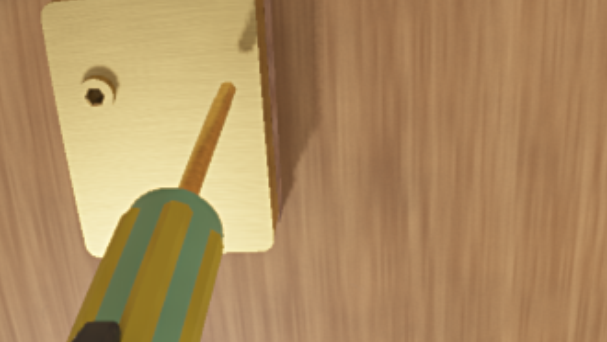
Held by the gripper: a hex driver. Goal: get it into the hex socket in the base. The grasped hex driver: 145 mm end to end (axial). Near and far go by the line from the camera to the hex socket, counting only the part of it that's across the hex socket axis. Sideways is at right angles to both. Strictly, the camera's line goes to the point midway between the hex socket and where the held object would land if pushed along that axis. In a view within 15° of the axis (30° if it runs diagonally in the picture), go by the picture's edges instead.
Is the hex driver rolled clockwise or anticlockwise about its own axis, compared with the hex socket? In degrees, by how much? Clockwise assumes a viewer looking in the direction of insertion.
Unclear from this view: somewhere between 12 degrees clockwise and 15 degrees anticlockwise. A closer look or another angle would help.
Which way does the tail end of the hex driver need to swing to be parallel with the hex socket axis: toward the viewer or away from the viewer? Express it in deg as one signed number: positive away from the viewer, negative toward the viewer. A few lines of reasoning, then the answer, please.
Tip at (227, 88)
50 mm back along its center line: (196, 170)
If it were straight, that would be at (198, 165)
The difference has a component of 6.1 px away from the viewer
At about 3.62 px/mm, that's 6.1 / 3.62 = 1.7 mm
Its tail end leans asin(1.7 / 50) = 2° that way, so its tip points toward the viewer
Final answer: -2
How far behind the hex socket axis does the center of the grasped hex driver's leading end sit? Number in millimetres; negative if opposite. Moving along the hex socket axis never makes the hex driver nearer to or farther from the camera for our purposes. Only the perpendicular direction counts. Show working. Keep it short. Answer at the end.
Tip at (227, 88), hex socket at (94, 97)
Gap along the axis ≈ 7.2 mm
Pushed straight in, it lands at (231, 80)
Its miss has a component of 80.7 px toward the viewer
Scale that way ≈ 2.98 px/mm
Offset = 80.7 / 2.98 = 27.1 mm
Final answer: -27.1
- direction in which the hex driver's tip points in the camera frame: [-0.03, -0.66, 0.75]
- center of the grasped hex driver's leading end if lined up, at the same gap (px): (88, 106)
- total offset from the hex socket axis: 43.7 mm
